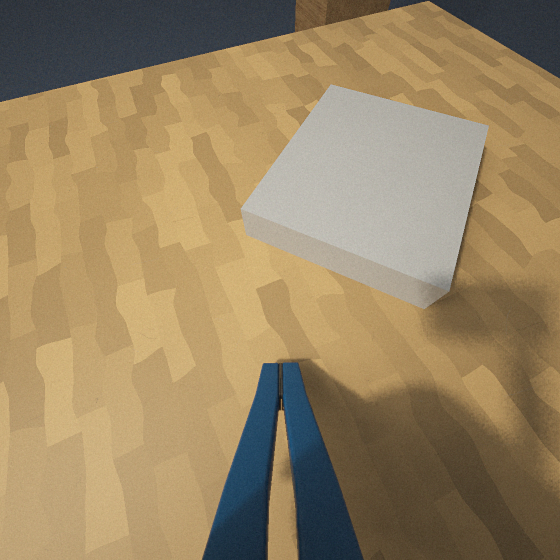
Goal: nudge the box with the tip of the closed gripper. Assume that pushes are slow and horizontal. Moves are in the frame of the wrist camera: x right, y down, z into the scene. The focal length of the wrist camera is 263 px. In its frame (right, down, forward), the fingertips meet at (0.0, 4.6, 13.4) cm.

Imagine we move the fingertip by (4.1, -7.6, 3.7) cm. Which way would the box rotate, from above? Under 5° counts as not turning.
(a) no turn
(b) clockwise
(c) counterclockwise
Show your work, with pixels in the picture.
The push goes from (280, 370) to (342, 234).
In the picture, it goes mostly up.
The center of mass is at (370, 179). Projected to the push's height, it's at (367, 185).
The push's line passes through the center of mass.
Pushing up, through the center of mass, slides it with almost no turn.
Answer: a
